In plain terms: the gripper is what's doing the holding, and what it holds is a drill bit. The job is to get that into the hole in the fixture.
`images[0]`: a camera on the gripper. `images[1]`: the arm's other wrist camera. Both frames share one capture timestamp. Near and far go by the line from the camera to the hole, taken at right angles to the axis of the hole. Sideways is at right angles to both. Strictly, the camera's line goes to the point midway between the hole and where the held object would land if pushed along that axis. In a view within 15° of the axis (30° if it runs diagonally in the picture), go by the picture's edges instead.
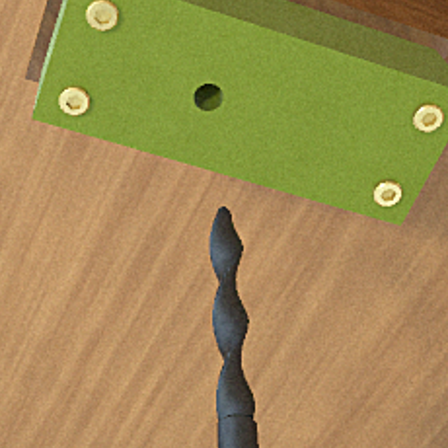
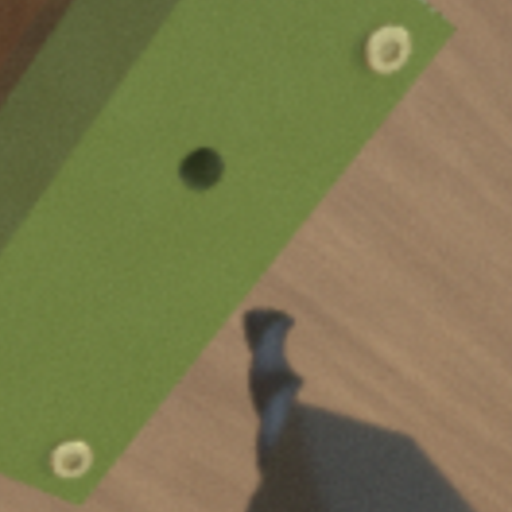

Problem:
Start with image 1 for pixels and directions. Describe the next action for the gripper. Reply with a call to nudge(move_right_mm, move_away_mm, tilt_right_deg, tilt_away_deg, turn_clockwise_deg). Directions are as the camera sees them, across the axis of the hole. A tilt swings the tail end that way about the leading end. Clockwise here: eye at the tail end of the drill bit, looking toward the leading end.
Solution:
nudge(0.9, -3.6, 5, -17, 0)
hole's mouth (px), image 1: (208, 97)
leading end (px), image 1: (224, 217)
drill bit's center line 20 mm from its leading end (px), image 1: (232, 350)
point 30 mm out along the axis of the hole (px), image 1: (227, 194)
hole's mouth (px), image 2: (201, 169)
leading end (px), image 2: (268, 319)
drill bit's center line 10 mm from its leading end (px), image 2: (275, 374)
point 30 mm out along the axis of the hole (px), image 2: (308, 330)
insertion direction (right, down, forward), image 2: [-0.33, -0.61, 0.72]
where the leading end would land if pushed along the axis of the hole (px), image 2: (167, 160)
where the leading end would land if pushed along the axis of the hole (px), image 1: (206, 118)
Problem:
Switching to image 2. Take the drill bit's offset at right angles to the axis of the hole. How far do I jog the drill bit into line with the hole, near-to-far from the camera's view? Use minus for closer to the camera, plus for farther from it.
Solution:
+2.9 mm
